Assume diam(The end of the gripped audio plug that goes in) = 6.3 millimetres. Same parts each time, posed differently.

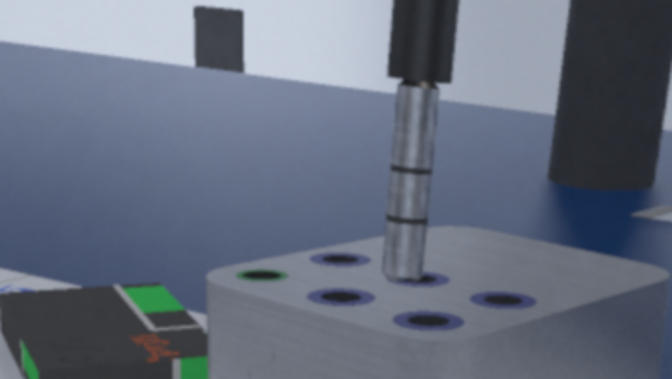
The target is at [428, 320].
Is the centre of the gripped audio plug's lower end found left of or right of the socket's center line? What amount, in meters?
Left, 0.0043 m
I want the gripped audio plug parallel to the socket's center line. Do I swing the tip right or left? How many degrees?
Right, 3°
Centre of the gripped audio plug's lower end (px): [401, 279]
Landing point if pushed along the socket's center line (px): [400, 318]
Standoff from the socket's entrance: 0.0063 m

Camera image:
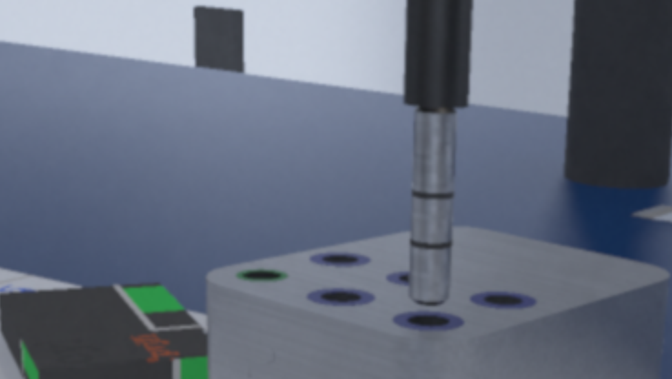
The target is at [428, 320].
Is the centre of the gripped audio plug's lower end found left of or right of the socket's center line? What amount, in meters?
0.0000 m
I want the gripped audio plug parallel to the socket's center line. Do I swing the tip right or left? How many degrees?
0°
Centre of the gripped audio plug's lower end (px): [429, 302]
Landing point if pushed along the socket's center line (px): [428, 320]
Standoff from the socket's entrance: 0.0030 m

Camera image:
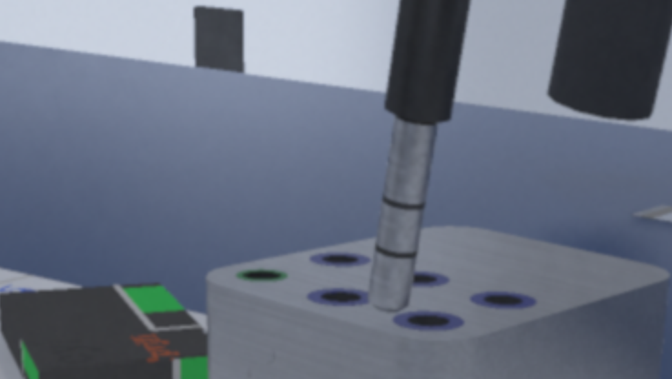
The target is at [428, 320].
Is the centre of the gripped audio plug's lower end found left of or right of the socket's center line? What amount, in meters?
Left, 0.0063 m
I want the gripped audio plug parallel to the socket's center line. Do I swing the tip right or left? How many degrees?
Right, 7°
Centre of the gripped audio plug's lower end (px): [387, 306]
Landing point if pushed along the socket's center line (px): [386, 325]
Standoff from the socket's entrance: 0.0030 m

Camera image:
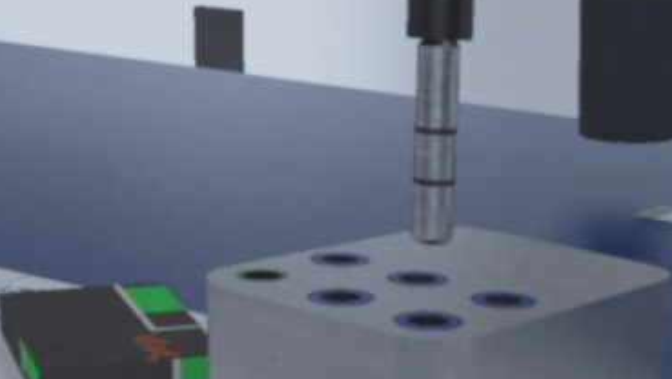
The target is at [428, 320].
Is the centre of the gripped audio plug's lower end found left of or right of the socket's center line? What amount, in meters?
Right, 0.0001 m
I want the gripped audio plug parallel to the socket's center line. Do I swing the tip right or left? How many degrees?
0°
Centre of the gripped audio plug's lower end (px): [431, 242]
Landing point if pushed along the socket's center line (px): [428, 320]
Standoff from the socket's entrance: 0.0124 m

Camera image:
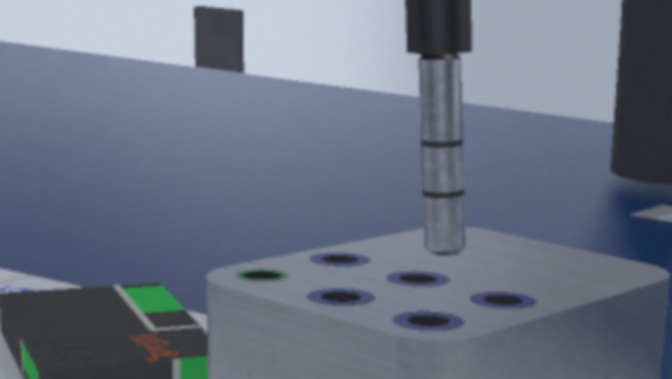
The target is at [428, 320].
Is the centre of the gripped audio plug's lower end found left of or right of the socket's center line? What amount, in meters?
Right, 0.0022 m
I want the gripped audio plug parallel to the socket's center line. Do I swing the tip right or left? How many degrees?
Left, 4°
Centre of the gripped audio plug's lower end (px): [445, 252]
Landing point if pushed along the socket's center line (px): [442, 319]
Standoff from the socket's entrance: 0.0106 m

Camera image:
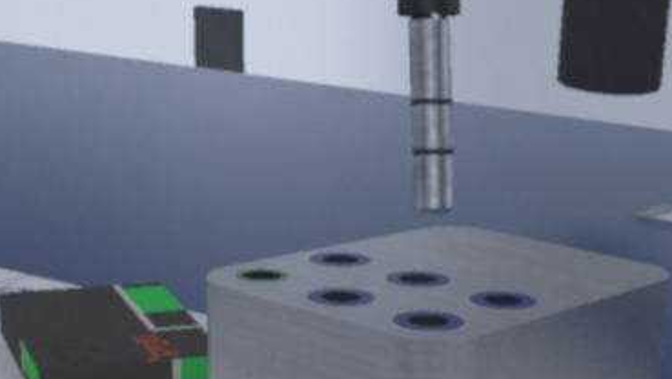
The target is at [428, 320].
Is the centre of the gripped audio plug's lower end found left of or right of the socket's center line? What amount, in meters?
Right, 0.0004 m
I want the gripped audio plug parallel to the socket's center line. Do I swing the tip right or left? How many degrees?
Left, 4°
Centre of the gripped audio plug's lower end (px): [434, 213]
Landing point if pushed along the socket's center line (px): [431, 308]
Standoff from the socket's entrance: 0.0155 m

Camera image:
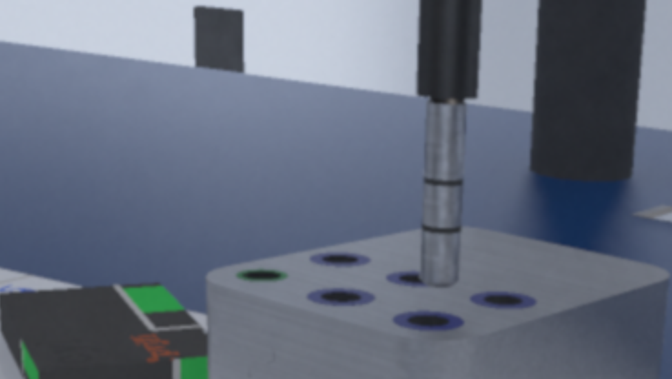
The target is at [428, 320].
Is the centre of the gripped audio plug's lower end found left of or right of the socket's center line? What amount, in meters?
Right, 0.0015 m
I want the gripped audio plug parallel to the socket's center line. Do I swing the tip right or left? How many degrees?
0°
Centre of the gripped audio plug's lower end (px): [439, 284]
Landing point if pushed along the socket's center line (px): [438, 303]
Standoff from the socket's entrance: 0.0031 m
